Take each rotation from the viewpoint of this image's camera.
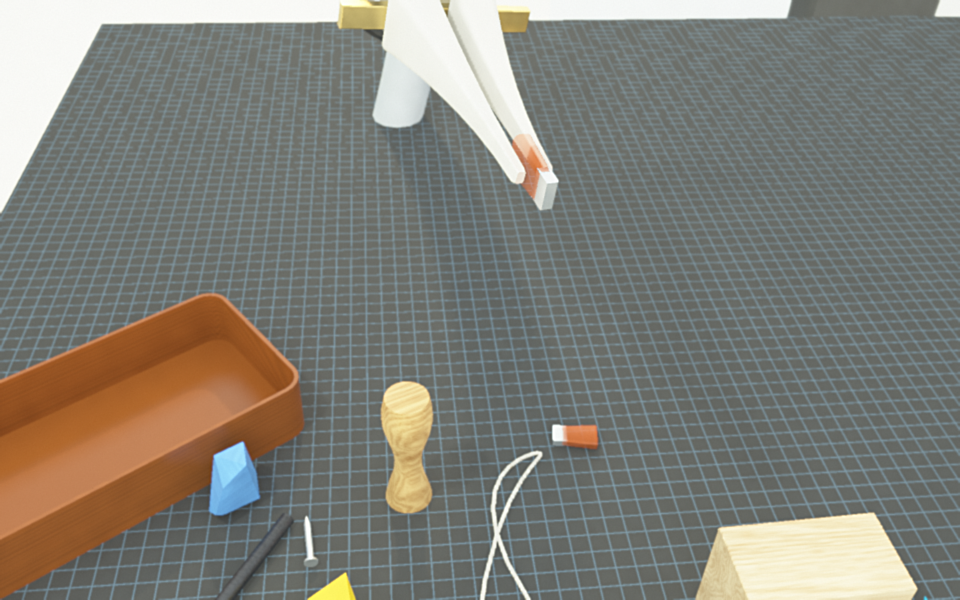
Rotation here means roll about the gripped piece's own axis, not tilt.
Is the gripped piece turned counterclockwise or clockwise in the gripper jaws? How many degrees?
counterclockwise, 4 degrees

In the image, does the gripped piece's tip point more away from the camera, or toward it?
toward
